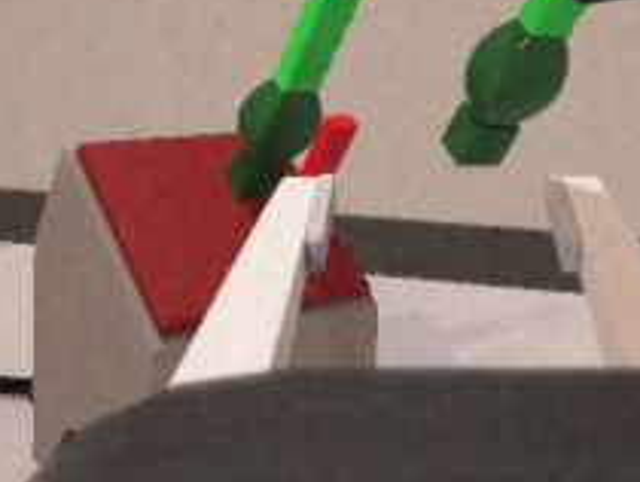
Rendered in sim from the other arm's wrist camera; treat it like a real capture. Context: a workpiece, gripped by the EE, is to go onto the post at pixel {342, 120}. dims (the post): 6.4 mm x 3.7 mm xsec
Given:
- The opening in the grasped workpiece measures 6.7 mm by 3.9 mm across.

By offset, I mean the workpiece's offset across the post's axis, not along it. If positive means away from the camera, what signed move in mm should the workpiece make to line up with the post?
+4.8 mm

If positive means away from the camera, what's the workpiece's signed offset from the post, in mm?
-4.8 mm

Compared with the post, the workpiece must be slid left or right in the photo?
Left

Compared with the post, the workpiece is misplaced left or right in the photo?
Right
